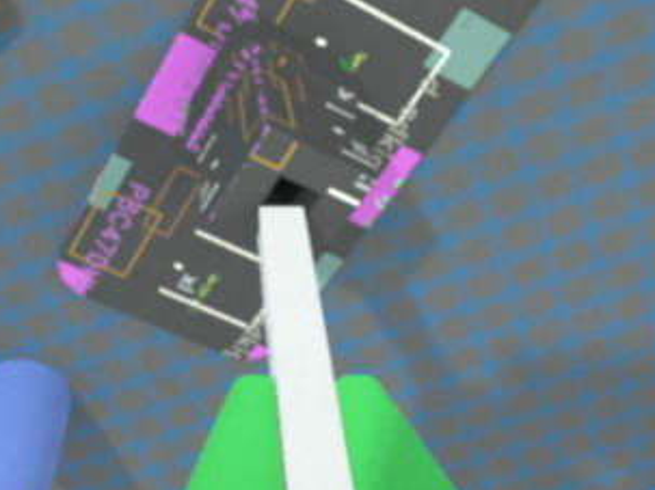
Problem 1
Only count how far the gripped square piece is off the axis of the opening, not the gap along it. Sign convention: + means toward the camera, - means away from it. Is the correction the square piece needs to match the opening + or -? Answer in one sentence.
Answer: The correction is +.
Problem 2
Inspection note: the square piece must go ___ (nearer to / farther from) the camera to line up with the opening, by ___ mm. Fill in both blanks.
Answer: Nearer to, 2.8 mm
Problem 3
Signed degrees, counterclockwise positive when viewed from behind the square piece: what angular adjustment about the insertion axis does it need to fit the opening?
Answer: -29
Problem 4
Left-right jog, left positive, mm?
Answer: -2.1 mm
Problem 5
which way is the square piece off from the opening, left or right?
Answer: left
